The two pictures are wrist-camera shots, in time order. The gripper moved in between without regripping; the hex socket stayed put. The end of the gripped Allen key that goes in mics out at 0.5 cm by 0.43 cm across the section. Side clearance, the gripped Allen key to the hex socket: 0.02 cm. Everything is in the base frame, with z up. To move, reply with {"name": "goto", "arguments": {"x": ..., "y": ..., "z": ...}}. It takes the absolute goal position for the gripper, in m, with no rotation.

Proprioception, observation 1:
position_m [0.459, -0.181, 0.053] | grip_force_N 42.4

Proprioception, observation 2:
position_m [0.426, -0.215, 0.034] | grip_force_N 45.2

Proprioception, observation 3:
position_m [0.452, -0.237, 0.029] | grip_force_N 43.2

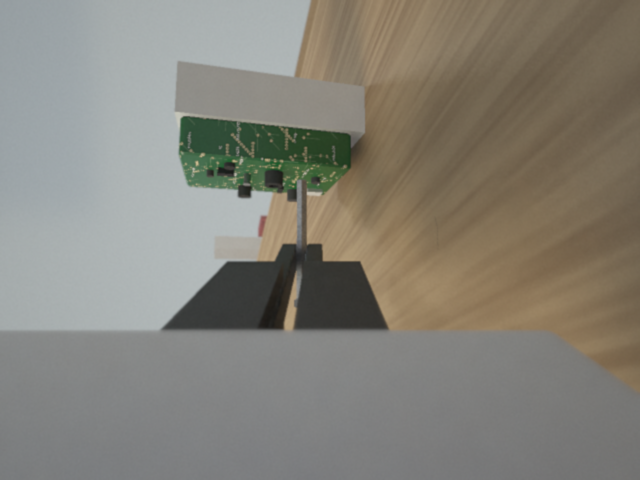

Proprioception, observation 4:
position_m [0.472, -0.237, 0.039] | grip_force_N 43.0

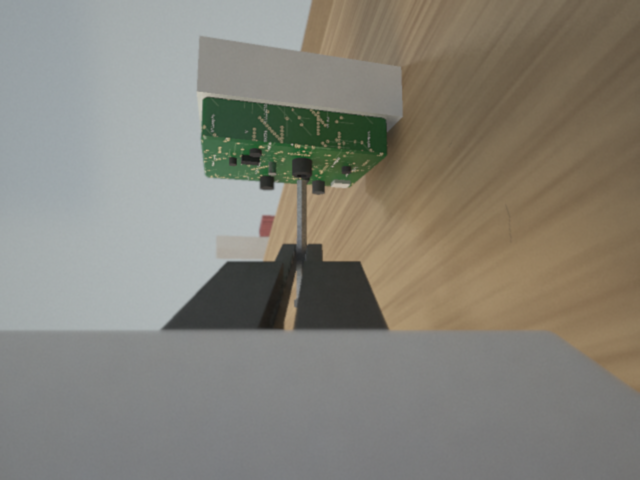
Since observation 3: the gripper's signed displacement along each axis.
[0.020, 0.000, 0.010]
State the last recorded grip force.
43.0 N
